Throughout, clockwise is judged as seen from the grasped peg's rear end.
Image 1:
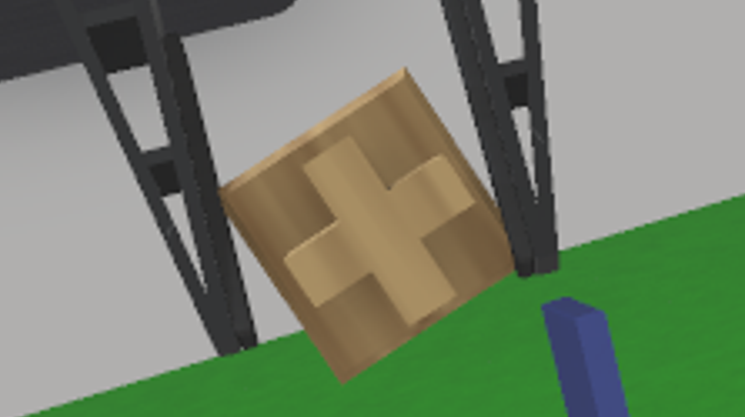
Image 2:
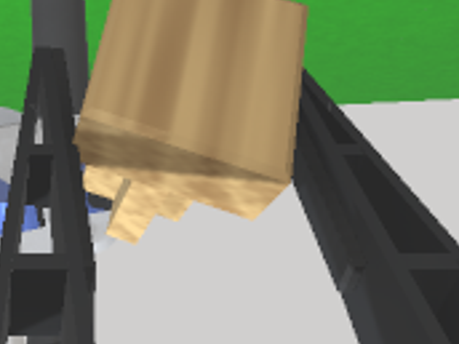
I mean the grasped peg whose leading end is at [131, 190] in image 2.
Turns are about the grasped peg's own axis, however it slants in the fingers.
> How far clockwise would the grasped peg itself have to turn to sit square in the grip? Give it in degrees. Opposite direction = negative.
-19
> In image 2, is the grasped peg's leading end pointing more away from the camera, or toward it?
away
